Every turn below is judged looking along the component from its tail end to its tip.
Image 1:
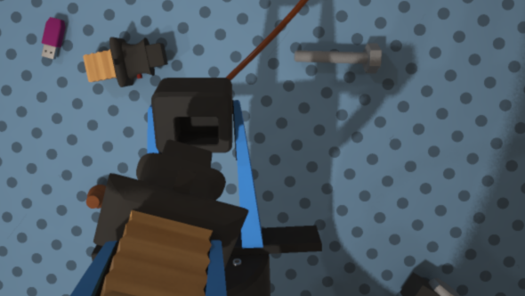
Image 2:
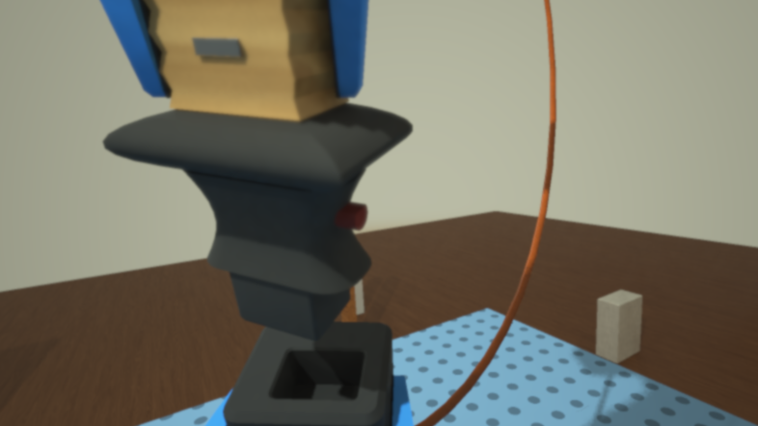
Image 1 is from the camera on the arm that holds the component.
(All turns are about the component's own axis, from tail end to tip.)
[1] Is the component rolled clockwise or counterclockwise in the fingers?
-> clockwise
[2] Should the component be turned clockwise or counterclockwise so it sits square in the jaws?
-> counterclockwise
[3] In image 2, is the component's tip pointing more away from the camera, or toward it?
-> away
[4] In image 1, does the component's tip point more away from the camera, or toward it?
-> away
